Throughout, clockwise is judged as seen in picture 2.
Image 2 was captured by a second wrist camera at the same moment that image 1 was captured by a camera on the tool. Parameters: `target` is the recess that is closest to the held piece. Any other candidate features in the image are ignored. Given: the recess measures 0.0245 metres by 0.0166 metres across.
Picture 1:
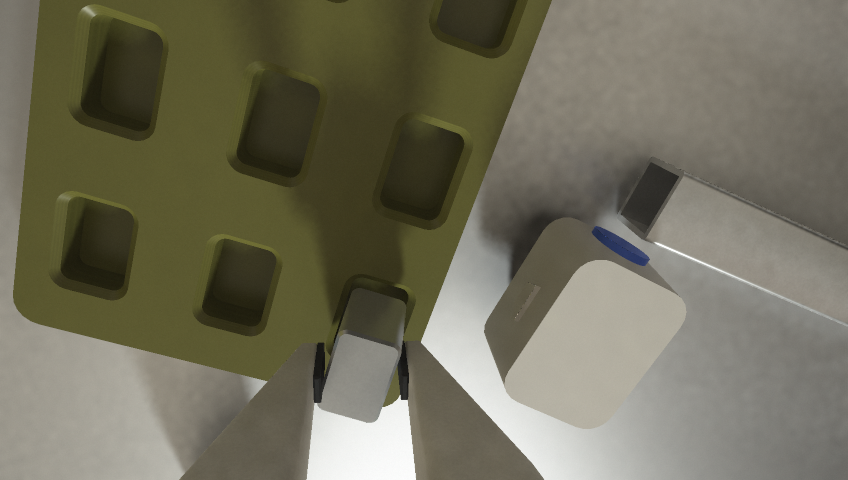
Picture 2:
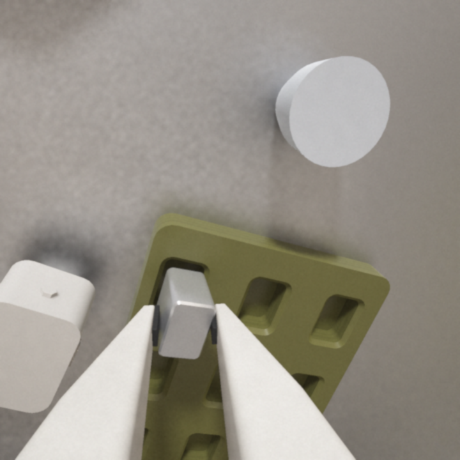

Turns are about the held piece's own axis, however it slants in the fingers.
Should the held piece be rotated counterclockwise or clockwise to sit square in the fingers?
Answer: Counterclockwise
